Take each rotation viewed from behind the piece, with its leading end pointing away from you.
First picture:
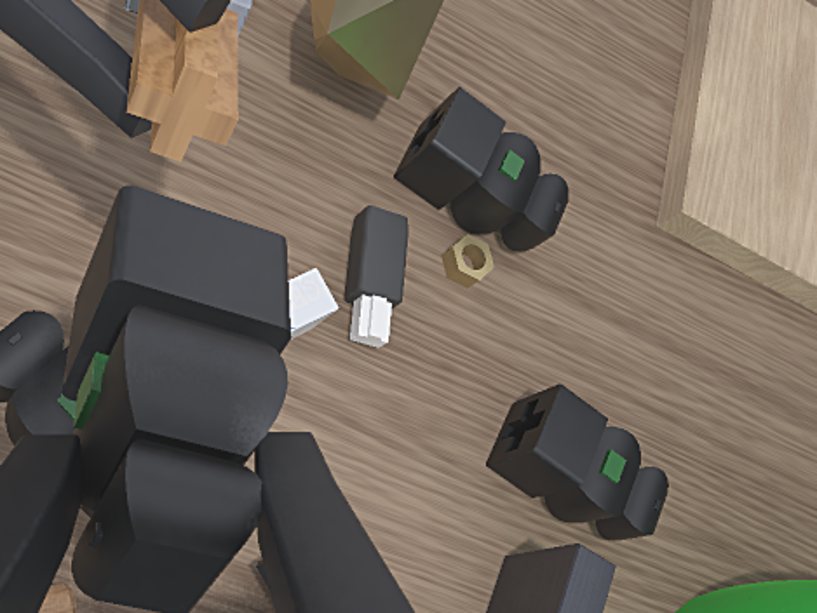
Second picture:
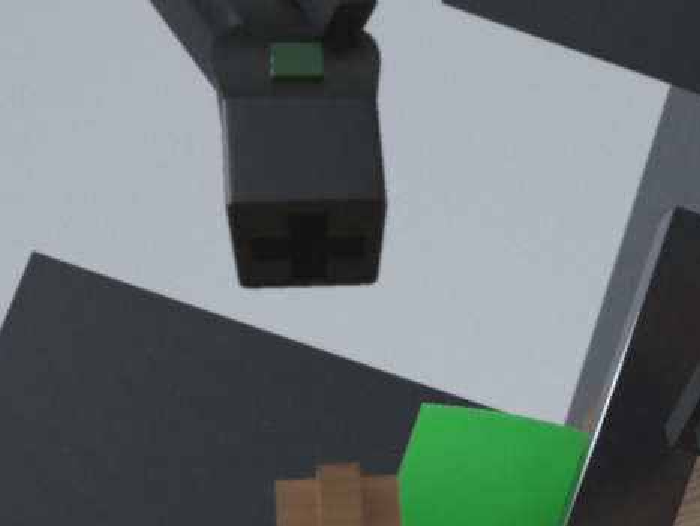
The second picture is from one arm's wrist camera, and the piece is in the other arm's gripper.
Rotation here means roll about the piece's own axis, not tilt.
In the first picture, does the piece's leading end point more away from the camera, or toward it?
Away

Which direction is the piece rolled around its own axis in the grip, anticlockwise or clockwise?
Clockwise

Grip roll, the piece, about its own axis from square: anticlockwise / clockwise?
Clockwise
